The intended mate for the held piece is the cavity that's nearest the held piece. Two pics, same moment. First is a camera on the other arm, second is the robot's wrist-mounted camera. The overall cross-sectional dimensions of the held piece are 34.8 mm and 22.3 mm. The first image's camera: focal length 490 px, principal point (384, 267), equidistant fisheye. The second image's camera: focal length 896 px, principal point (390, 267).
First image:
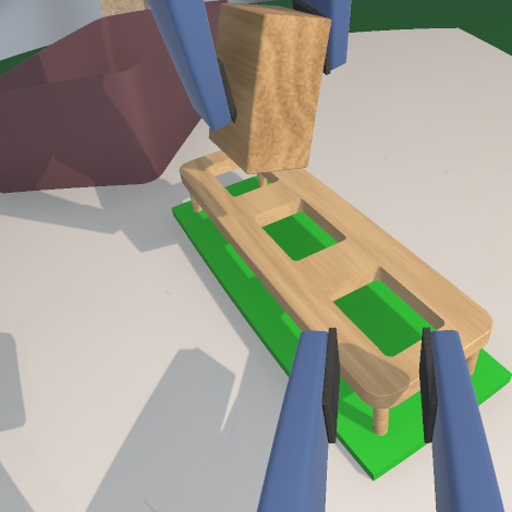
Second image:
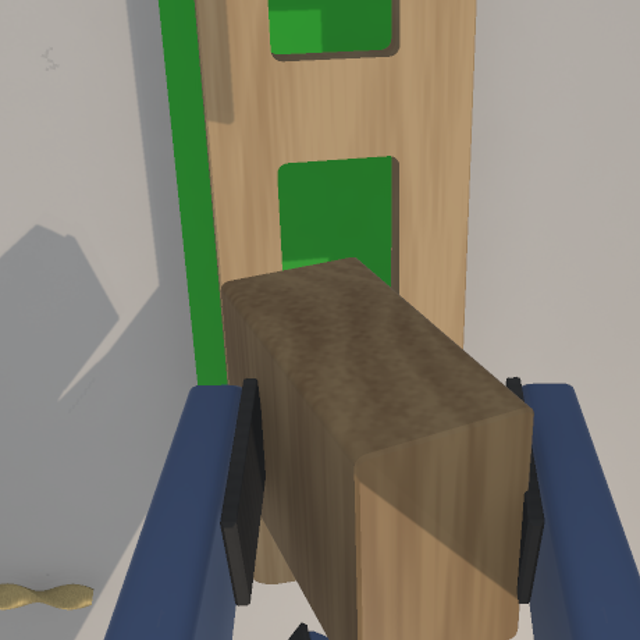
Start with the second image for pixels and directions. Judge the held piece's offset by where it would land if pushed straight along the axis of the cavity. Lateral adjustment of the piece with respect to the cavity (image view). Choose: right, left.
Right
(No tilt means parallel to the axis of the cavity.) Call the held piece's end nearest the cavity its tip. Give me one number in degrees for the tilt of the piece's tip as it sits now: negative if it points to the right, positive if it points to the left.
+13°
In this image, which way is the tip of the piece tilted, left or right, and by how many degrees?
Left, 13 degrees
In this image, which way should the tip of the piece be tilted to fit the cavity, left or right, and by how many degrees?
Right, 13 degrees
